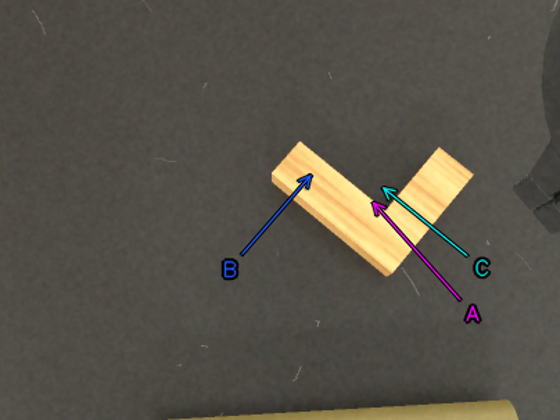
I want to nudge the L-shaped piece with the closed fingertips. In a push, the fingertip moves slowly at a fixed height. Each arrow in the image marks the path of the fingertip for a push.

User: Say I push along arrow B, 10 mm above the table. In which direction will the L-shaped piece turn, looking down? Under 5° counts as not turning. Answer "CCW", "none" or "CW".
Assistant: CW
